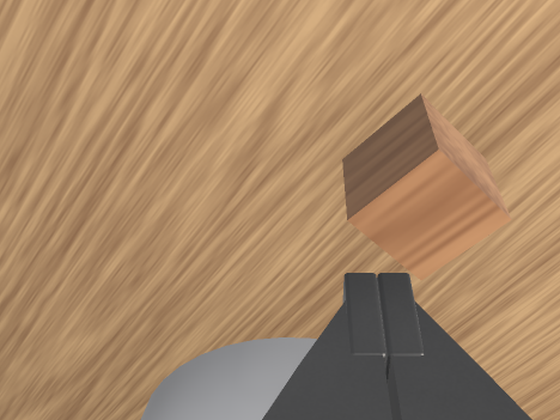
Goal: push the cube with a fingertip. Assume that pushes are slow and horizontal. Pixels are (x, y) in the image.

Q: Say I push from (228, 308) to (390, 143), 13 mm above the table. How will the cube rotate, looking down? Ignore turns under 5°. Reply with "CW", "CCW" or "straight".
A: CW
